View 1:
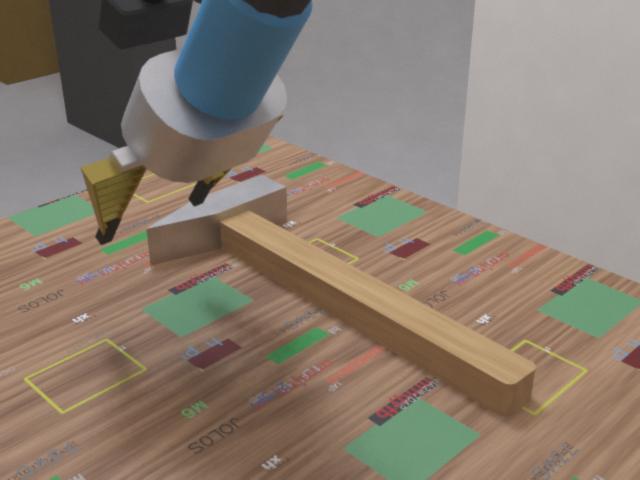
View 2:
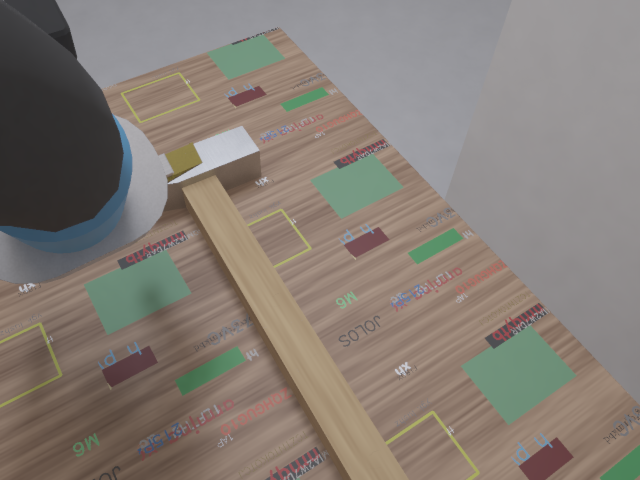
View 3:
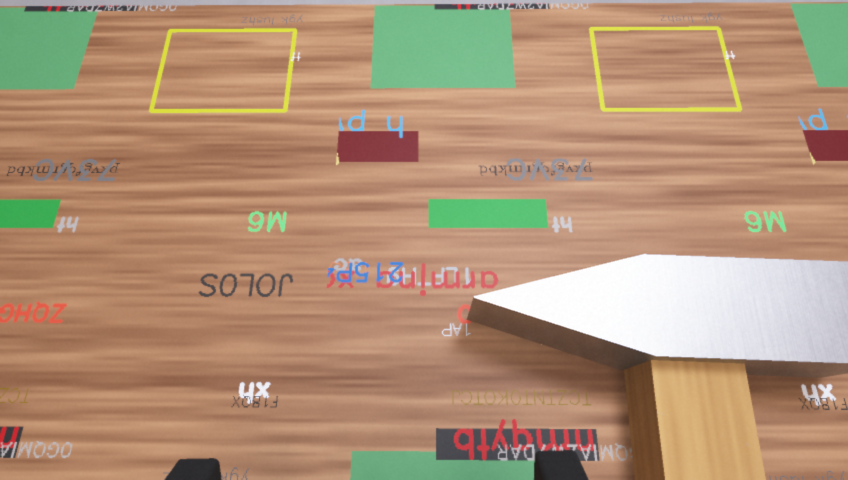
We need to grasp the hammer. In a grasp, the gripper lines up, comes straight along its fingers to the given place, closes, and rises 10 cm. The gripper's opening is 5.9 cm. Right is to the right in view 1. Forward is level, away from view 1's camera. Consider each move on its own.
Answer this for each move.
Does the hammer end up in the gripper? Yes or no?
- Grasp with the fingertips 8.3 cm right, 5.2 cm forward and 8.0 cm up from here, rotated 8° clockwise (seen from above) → No
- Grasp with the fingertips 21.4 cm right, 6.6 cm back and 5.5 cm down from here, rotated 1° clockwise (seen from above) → No
